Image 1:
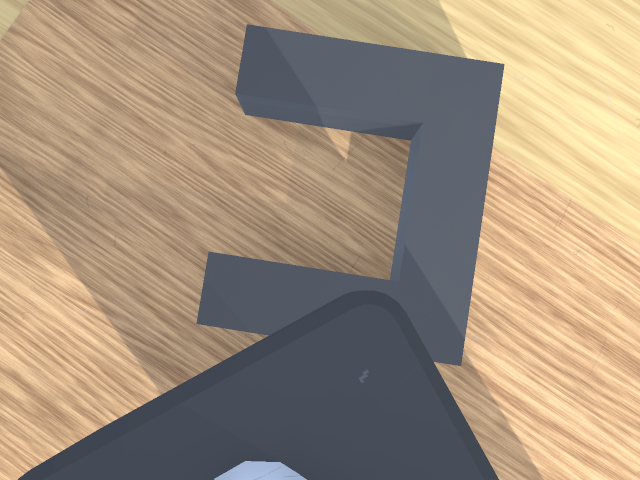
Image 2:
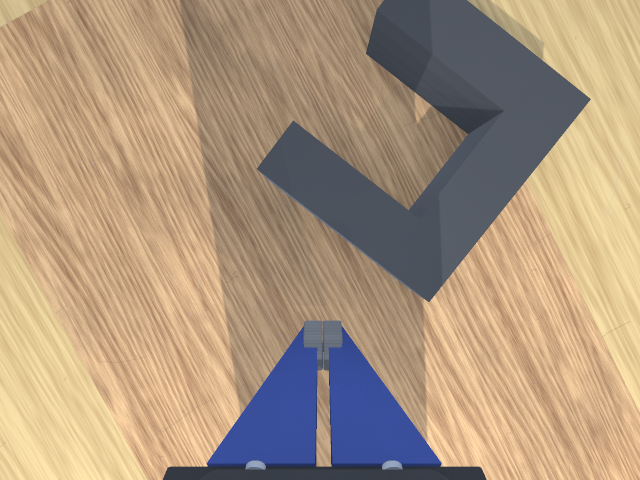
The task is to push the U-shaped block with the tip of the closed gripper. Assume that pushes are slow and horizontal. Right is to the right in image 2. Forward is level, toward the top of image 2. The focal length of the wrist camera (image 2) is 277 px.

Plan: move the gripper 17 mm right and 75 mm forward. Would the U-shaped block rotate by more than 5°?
Yes.

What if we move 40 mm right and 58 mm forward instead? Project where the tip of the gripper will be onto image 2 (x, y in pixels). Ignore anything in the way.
(406, 207)
